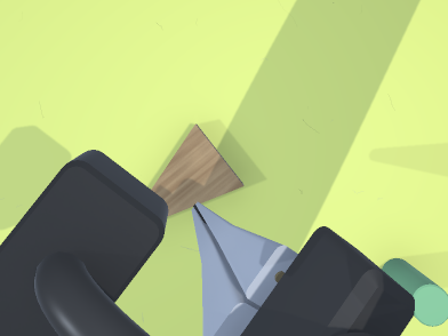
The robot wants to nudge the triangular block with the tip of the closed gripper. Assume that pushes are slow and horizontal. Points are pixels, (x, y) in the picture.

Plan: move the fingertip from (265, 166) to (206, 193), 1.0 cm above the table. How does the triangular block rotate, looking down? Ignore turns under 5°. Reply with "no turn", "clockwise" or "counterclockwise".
clockwise
